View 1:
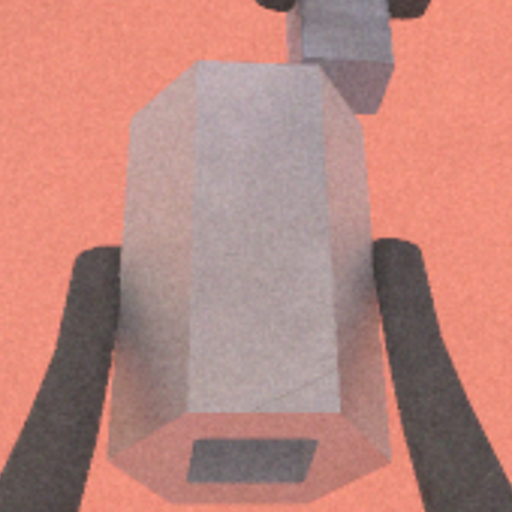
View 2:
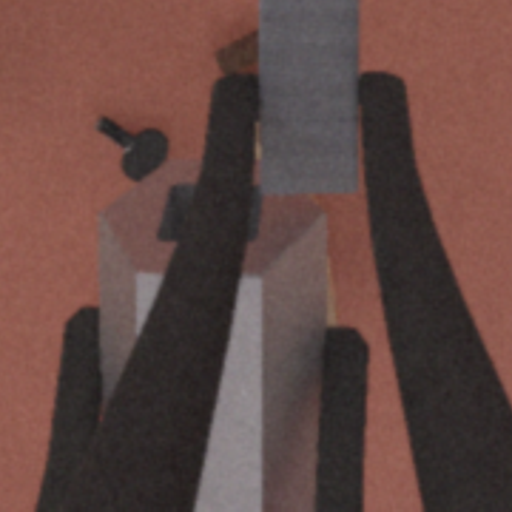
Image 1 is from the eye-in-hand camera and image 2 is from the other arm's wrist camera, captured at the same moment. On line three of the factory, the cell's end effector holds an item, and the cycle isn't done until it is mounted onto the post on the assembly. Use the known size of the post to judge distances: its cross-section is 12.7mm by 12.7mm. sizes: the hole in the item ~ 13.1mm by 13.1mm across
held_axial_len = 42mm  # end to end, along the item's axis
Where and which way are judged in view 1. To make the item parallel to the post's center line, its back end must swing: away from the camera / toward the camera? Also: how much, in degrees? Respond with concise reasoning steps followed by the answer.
If it were straight, the item would be seen about 58° from end-on
It's seen about 58° from end-on
Its back end leans 58 - 58 = 0°
Answer: 0°
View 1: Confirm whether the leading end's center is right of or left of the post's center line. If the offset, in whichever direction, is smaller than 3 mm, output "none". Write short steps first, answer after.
Leading end at (248, 120), post at (341, 86)
Gap along the axis ≈ 6.2 mm
Pushed straight on, it lands at (247, 80)
Its miss has a component of 93.2 px left
Scale that way ≈ 7.34 px/mm
Offset = 93.2 / 7.34 = 12.7 mm
Answer: Left
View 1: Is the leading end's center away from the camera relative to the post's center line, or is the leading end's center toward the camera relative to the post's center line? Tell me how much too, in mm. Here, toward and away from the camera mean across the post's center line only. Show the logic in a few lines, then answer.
View 1: leading end at (248, 120), post at (341, 86)
View 2: leading end at (212, 211), post at (309, 166)
Let g be the gap along the axis, d the offset away from view 1's camera, and s the offset to the right in view 1
s ≈ -12.7 mm
In view 1 it looks 3.4 mm out along the axis: 0.83 g + 0.55 d + 0.02 s = 3.4
In view 2 it looks 5.4 mm out along the axis: 0.86 g - 0.49 d + 0.09 s = 5.4
Solving: g = 6.1 mm, d = -2.6 mm
Answer: Toward, 2.6 mm
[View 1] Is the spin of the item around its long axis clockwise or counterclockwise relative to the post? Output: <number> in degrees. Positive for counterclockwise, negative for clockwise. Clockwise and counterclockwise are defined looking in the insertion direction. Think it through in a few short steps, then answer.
Across its leading end, its midline runs from (138, 116) to (355, 124)
Matched to the post, that would run from (138, 113) to (354, 126)
So it's rolled about 2° counterclockwise
Answer: 2
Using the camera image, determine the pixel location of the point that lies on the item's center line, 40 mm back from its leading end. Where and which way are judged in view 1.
(250, 443)
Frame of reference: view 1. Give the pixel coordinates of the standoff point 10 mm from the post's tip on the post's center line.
(346, 152)
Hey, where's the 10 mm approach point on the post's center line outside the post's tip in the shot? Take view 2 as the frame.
(309, 236)
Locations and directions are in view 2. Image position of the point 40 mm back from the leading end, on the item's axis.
(214, 484)
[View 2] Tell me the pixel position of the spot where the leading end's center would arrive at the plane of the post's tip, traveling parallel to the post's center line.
(211, 168)
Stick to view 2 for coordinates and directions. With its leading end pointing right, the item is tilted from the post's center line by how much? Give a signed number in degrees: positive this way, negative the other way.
0
